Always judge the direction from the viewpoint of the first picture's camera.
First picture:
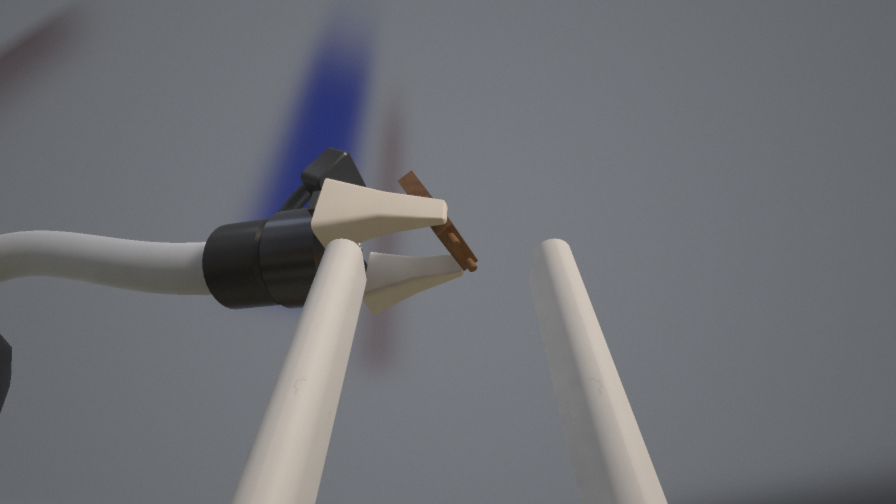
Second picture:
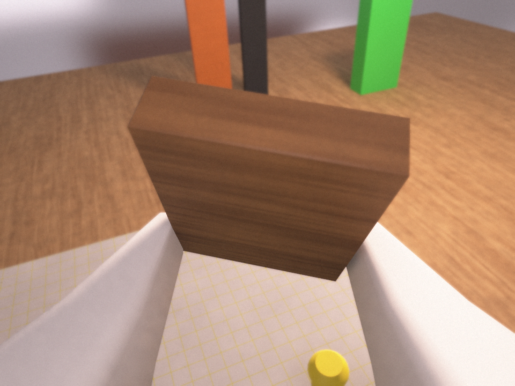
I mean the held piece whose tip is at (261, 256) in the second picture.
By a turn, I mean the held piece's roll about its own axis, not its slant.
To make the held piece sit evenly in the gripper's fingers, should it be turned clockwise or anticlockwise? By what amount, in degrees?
Clockwise, 11 degrees
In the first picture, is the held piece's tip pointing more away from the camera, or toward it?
Toward
